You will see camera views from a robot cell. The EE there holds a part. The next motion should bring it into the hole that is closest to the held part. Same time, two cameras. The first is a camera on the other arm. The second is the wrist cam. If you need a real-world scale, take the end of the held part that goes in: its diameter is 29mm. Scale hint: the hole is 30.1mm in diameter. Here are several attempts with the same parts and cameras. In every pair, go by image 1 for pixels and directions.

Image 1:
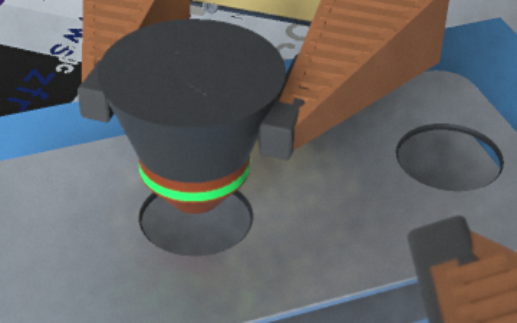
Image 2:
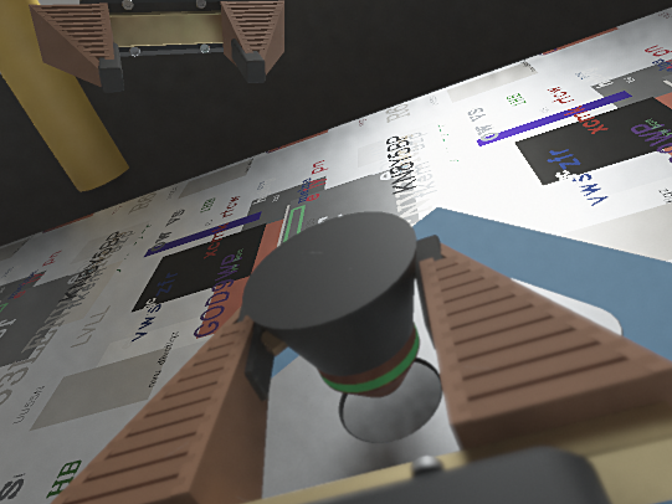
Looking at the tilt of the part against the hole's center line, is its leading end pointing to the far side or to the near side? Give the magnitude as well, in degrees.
0°
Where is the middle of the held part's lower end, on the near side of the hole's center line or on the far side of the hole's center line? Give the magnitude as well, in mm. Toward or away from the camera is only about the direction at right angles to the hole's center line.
Near side, 0.1 mm
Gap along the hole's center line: 6.9 mm

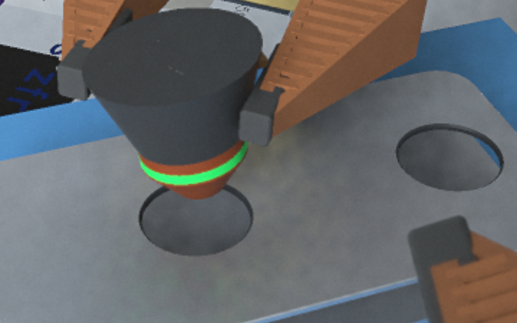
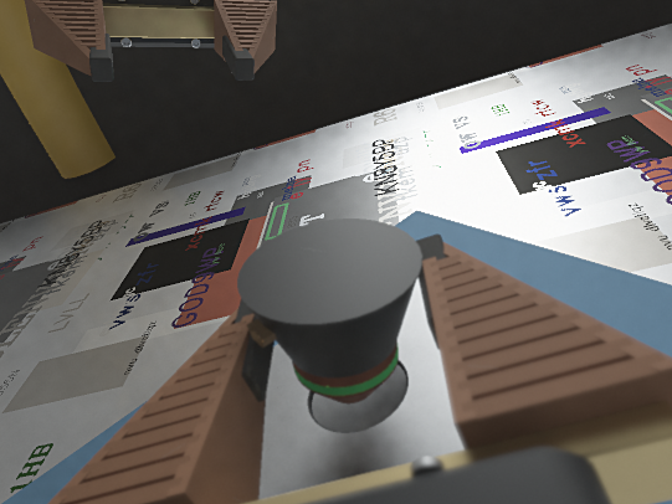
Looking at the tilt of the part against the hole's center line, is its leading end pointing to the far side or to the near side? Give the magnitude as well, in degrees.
Near side, 3°
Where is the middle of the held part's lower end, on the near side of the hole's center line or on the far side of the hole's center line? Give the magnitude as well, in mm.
Far side, 5.1 mm
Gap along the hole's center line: 7.0 mm
